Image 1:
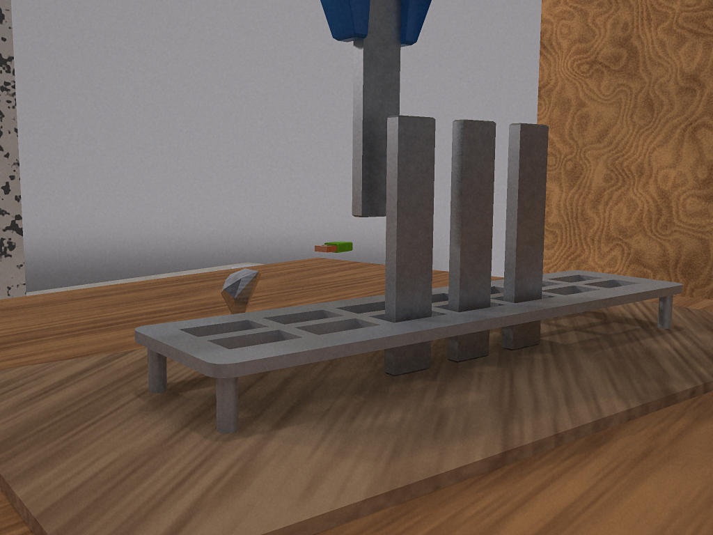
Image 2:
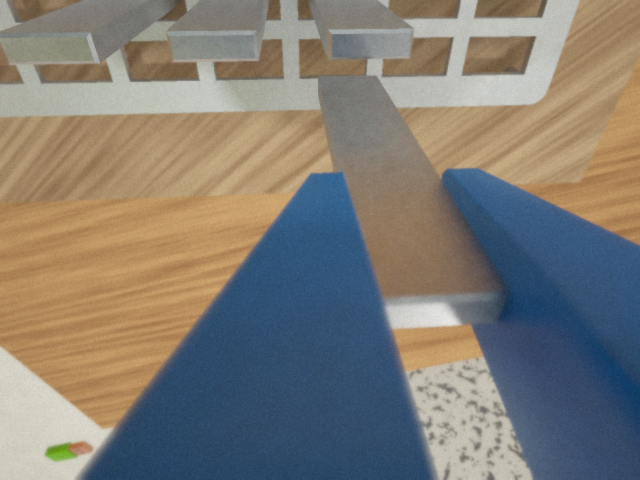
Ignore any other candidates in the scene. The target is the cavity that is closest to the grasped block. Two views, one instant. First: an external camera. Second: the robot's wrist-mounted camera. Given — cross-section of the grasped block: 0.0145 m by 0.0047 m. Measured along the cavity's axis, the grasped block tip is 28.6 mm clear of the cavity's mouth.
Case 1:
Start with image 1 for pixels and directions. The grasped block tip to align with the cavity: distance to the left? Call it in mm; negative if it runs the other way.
0.3
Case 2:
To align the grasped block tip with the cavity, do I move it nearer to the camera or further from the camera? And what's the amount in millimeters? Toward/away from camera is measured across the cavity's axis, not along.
1.0 mm further
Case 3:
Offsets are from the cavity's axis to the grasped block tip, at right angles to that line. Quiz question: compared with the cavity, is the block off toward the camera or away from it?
Toward it
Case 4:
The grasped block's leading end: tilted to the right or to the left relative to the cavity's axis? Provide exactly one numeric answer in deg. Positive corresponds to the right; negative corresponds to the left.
0
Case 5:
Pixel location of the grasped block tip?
(375, 216)
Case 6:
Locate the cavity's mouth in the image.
(373, 307)
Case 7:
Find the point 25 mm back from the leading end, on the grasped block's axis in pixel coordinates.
(376, 134)
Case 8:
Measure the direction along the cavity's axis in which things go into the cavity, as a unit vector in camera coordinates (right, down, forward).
[-0.01, 0.99, 0.13]
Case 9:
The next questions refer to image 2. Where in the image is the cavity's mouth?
(333, 58)
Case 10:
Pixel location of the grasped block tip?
(346, 84)
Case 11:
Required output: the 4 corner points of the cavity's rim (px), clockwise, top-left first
(298, 38), (369, 38), (366, 77), (299, 78)
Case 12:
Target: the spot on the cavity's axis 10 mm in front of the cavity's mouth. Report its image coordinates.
(337, 68)
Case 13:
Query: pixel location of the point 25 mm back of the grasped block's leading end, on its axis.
(362, 123)
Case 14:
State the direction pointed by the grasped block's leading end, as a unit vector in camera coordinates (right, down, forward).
[-0.07, -0.62, 0.78]
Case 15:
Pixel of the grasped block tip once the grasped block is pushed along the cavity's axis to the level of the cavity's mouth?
(334, 55)
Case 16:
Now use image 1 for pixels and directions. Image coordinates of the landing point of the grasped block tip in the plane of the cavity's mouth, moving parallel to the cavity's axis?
(374, 307)
